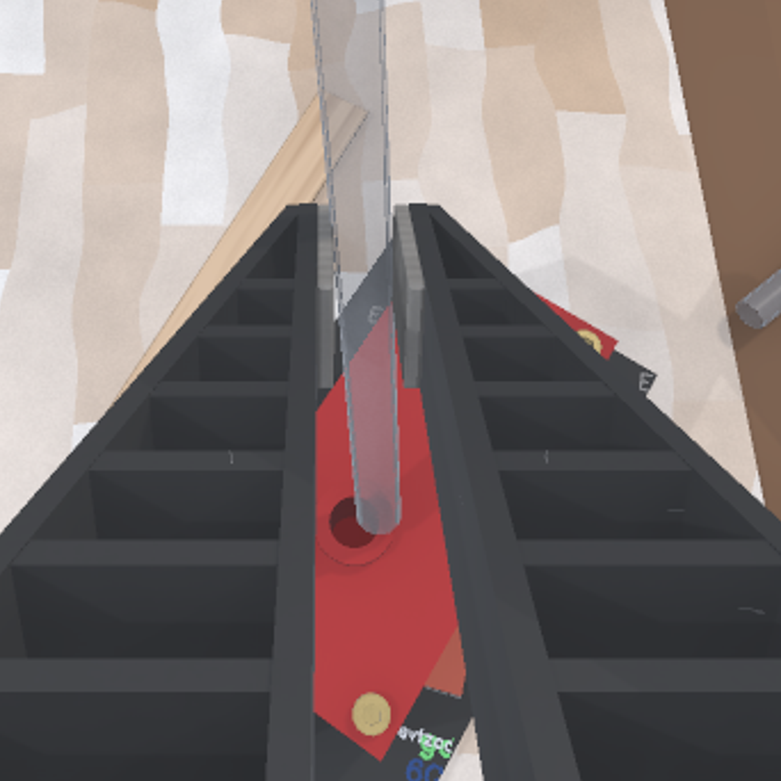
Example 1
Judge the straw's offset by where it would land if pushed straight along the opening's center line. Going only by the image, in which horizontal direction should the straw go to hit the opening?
Leftward
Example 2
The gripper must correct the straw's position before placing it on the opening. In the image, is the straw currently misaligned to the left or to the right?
To the right
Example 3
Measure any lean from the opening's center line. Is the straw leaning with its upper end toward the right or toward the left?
Its upper end is leaning toward the left.
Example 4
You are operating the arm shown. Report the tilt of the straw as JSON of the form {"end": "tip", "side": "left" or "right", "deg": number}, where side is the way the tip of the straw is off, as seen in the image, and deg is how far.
{"end": "tip", "side": "right", "deg": 3}
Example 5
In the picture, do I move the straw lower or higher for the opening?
Move it lower in the picture.
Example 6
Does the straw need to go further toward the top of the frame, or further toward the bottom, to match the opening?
Further toward the bottom
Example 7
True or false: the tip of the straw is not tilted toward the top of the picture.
True
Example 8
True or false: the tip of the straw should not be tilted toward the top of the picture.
False
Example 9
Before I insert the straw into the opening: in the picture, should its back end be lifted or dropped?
Dropped
